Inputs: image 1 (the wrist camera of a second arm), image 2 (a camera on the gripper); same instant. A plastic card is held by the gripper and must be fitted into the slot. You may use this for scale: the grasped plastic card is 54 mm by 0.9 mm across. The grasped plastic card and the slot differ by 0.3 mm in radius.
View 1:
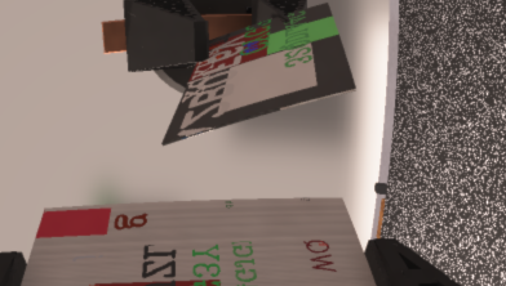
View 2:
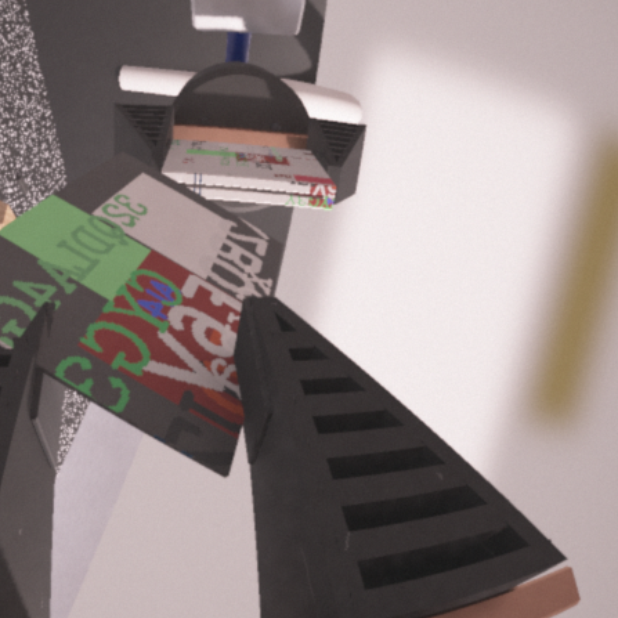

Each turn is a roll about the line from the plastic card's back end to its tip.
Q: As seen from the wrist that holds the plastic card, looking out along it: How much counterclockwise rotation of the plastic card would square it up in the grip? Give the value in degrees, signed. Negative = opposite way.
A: 26
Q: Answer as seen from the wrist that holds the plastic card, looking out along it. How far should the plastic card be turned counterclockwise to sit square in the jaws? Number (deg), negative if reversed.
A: 26
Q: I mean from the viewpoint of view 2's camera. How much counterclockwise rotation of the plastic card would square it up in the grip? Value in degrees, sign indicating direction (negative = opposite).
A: 26
